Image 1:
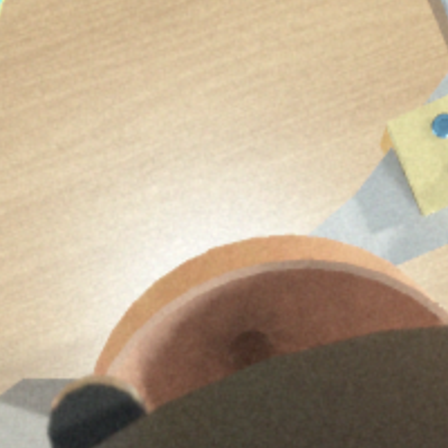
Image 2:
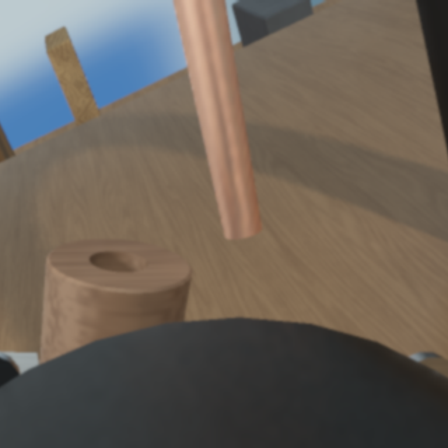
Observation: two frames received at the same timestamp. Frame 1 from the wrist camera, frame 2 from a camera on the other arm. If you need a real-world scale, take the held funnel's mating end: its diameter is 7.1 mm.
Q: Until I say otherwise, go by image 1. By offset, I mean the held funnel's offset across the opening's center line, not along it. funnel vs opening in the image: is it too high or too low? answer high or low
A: high

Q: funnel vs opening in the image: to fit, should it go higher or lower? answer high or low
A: low

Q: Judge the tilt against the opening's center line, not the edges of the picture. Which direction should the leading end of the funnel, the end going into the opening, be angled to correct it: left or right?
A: right

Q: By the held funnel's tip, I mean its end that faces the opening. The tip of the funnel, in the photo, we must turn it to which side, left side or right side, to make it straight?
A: right

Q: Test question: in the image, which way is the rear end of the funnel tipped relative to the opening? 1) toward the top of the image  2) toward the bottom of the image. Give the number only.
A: 2

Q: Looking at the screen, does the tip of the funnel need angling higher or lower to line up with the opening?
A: Lower
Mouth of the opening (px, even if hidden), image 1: (334, 357)
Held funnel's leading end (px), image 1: (218, 263)
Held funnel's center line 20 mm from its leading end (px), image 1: (230, 295)
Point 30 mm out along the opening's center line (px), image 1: (366, 351)
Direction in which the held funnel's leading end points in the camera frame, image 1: [-0.03, -0.35, 0.94]
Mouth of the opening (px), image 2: (118, 261)
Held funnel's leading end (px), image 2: (243, 232)
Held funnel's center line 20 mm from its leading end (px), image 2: (218, 105)
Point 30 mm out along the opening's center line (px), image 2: (145, 29)
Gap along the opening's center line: 1.1 mm
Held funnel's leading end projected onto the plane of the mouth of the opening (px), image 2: (241, 239)
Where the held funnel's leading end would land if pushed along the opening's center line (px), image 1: (218, 264)
